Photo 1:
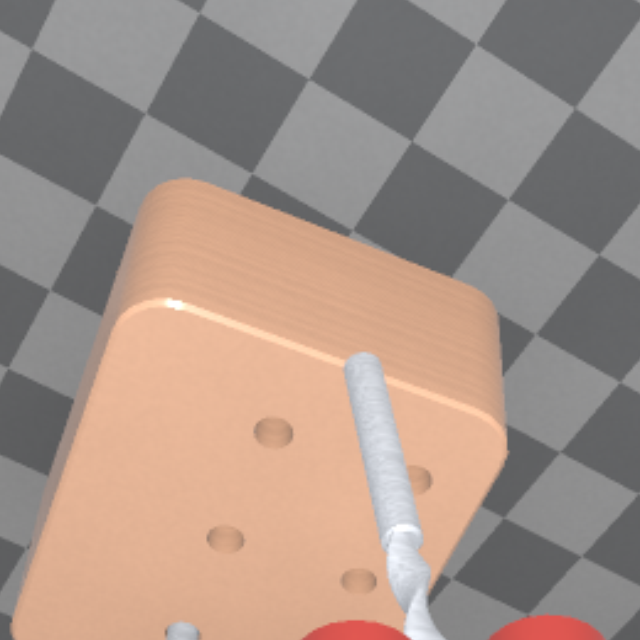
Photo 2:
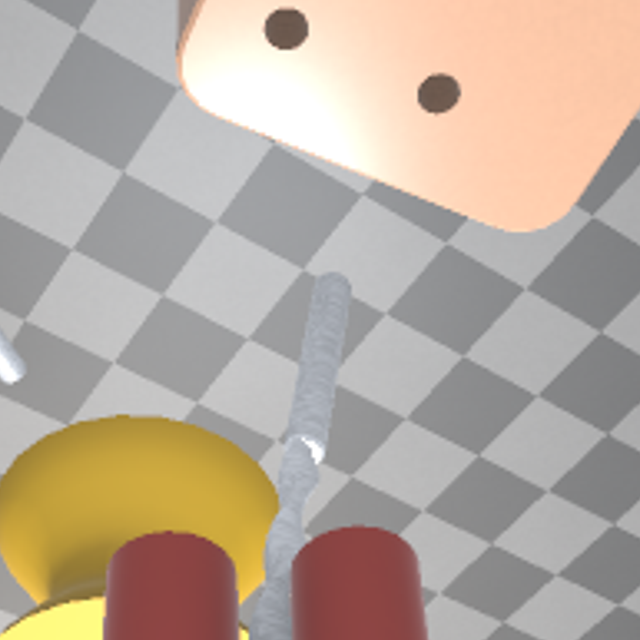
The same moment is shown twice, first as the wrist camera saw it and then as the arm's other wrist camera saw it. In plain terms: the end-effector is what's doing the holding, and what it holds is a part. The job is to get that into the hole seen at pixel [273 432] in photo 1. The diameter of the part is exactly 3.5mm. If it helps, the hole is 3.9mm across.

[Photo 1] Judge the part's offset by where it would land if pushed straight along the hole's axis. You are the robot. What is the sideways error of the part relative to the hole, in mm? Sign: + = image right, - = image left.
+7.9 mm
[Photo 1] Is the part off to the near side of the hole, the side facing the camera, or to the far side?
near
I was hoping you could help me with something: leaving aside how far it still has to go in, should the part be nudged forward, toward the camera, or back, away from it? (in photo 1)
back
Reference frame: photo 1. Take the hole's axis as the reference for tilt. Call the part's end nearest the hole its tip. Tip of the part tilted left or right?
Left
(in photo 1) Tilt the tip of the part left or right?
Right
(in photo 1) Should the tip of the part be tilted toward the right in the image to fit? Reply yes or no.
yes
